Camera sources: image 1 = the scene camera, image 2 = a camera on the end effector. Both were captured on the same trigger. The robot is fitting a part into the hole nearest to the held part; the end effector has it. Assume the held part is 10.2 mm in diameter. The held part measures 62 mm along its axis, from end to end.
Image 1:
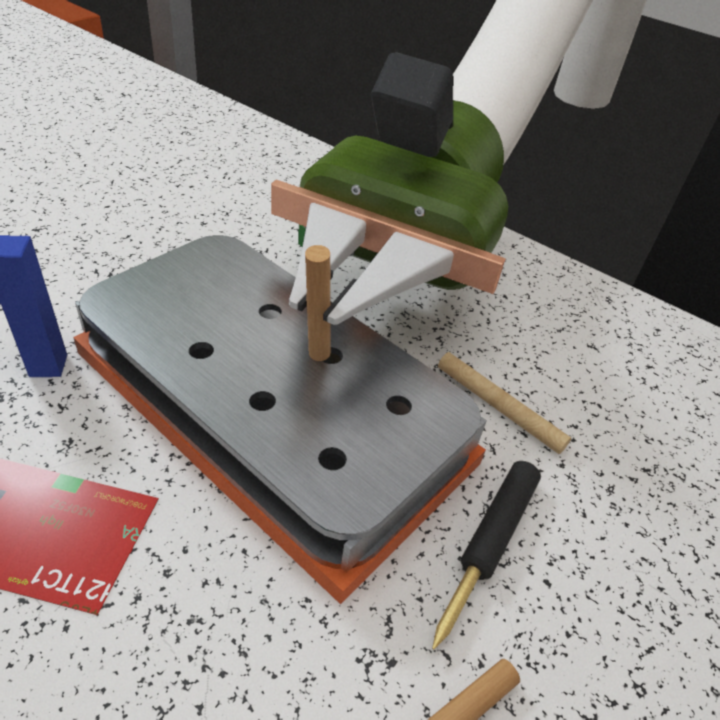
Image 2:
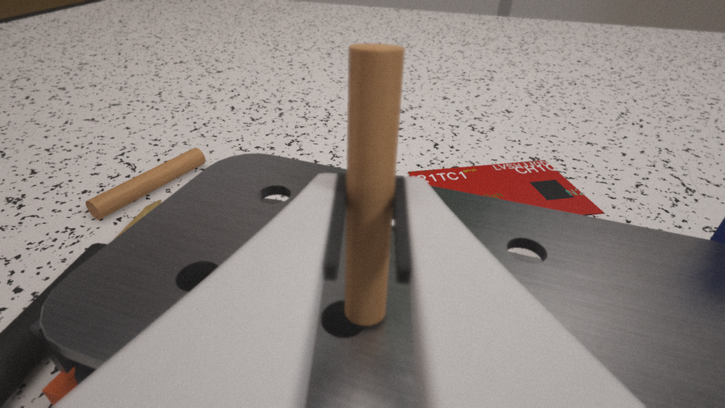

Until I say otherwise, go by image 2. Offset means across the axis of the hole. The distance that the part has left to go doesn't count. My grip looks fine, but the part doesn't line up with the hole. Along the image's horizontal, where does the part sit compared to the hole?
To the right of it.

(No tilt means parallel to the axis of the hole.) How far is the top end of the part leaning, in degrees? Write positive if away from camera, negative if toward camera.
+8°

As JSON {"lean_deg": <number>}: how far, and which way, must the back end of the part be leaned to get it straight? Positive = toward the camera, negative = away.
{"lean_deg": 8}

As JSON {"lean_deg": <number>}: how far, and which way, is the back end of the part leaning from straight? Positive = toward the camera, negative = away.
{"lean_deg": -8}

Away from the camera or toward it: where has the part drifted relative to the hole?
Away from it

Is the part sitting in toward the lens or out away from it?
out
